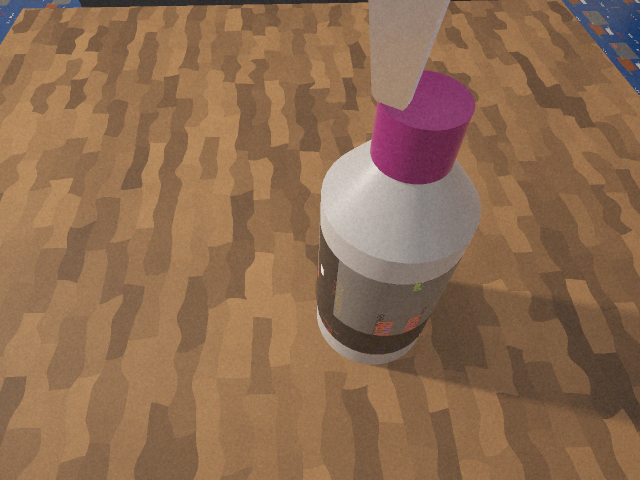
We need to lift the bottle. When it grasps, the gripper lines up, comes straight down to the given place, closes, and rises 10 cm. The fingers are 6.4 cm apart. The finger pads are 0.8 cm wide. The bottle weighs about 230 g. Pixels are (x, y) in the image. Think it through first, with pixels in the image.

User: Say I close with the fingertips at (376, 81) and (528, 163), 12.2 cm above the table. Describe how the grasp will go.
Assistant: Way in: clear.
Between the pads: nothing. They close 0.5 cm to the side of it.
Answer: The fingers miss it, and close on air.
